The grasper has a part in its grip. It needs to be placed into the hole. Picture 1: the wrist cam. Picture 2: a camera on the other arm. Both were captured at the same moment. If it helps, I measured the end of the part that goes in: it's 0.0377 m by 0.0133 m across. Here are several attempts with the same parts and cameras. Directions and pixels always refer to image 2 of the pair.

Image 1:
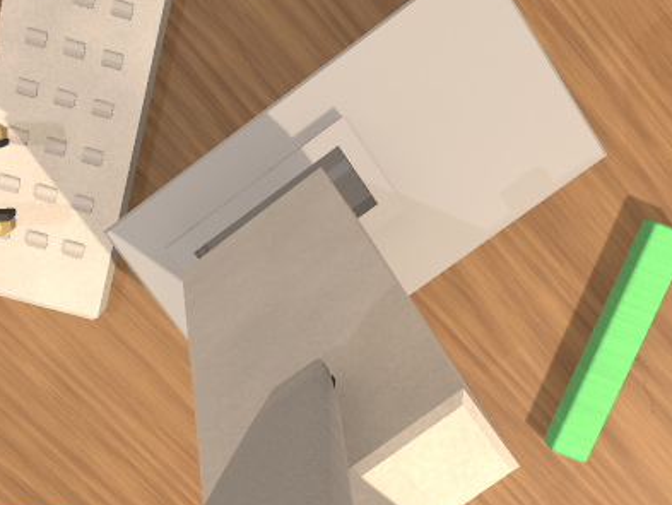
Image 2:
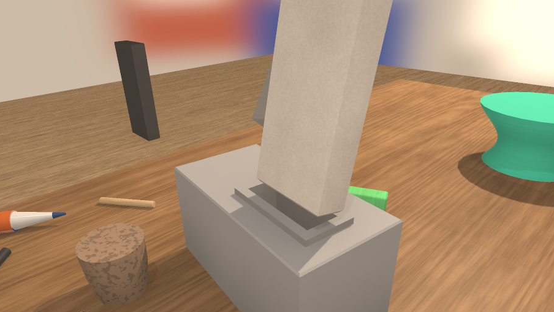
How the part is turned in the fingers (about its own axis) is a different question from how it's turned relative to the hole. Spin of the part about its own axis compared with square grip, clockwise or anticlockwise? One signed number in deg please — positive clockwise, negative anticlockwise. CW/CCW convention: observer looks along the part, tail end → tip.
-1
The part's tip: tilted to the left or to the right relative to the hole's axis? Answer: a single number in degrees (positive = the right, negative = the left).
-9
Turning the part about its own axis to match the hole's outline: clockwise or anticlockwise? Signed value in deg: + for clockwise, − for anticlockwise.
+1
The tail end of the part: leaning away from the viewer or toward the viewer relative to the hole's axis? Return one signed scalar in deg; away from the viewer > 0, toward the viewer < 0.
+7

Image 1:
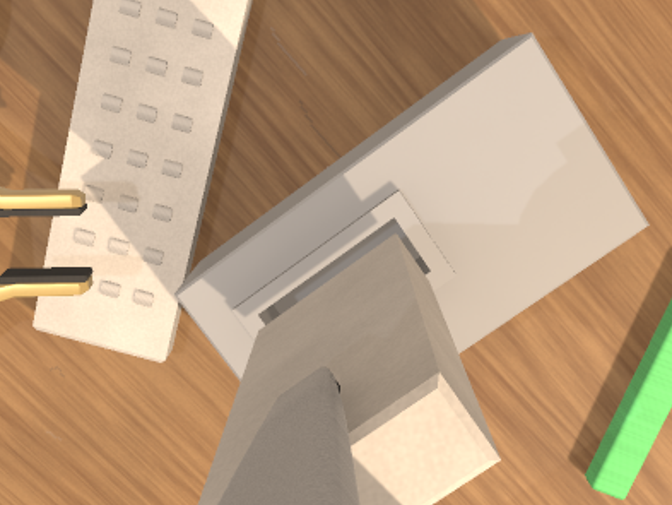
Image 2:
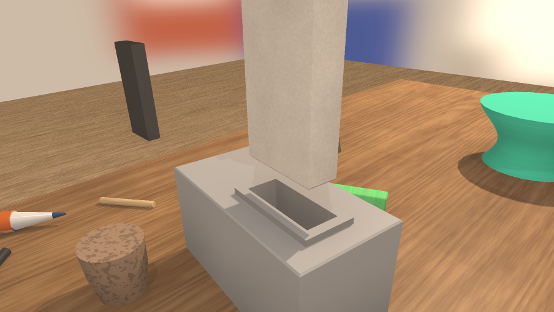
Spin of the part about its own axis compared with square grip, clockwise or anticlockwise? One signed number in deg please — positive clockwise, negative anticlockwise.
0
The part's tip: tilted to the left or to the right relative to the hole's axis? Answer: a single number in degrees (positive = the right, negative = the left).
0
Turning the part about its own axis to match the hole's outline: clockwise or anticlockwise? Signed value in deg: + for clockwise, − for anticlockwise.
0
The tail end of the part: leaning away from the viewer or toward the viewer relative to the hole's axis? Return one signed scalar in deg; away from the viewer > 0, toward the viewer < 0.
0

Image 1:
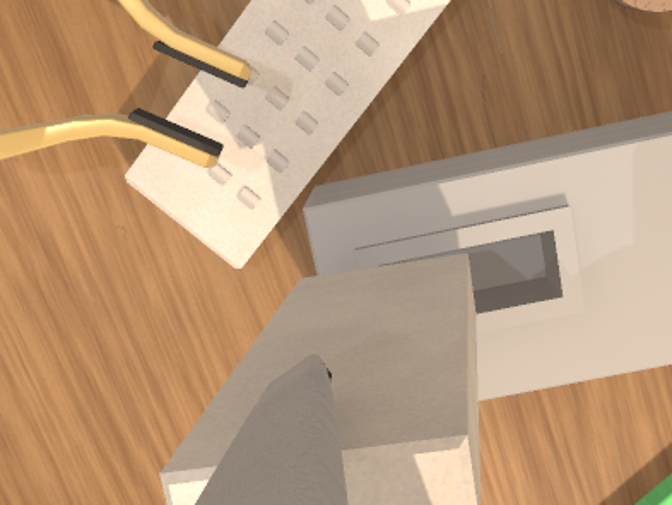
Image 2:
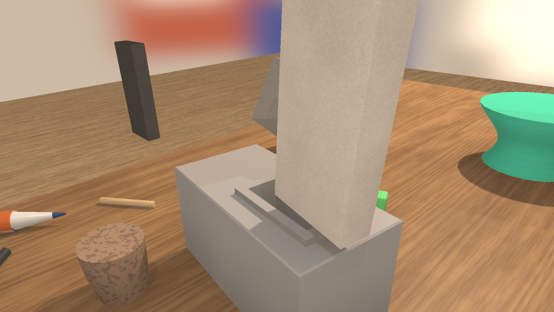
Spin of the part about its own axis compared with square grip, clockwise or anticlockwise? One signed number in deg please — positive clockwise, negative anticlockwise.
+26
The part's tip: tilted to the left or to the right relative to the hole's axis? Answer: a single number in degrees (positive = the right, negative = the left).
-3
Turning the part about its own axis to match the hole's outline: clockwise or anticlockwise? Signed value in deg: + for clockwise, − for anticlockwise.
-2
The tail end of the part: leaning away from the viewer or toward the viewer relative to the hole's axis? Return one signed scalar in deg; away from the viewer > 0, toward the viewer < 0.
-3

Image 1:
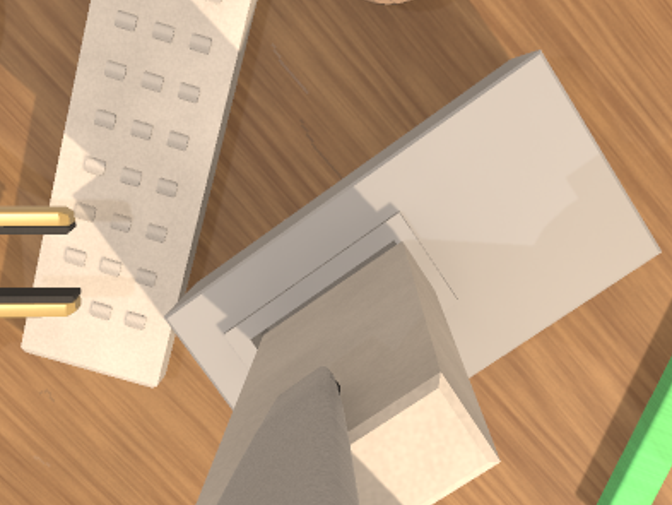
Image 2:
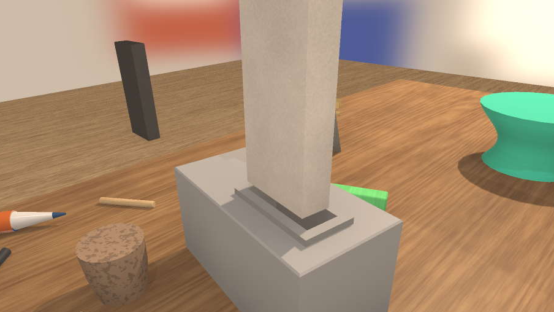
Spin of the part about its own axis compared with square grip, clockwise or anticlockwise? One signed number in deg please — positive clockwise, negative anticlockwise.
+1
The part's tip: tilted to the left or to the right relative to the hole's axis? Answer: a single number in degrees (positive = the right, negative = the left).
-1
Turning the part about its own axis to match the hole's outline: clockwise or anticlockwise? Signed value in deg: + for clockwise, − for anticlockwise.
0
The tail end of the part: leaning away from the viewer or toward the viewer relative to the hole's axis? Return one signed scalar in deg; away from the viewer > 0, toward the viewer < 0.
0

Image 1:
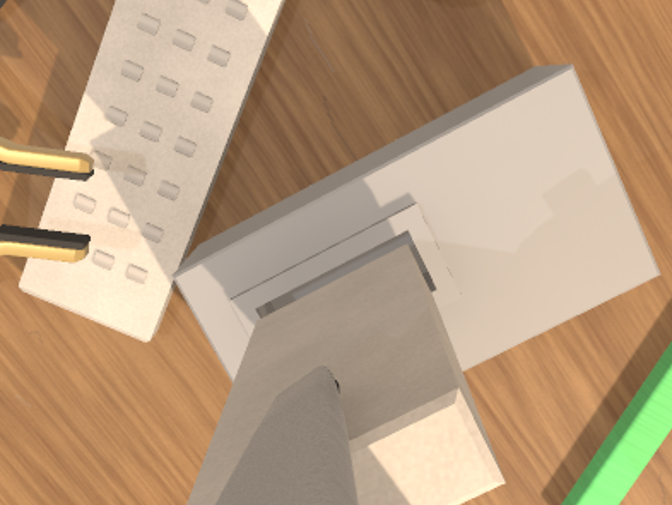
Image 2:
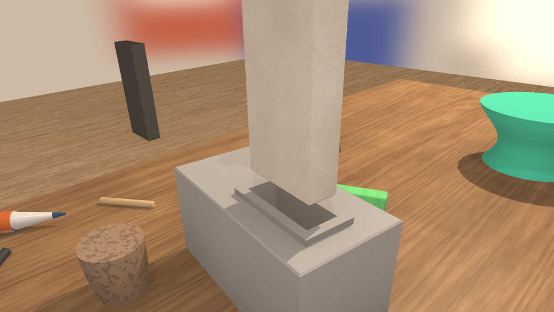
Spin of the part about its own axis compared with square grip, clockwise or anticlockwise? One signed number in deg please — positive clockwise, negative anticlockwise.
+8
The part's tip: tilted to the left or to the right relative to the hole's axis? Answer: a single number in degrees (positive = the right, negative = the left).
0
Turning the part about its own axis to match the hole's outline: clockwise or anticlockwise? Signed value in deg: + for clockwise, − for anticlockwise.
0
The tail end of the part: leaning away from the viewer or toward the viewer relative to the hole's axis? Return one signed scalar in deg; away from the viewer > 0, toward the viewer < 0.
0
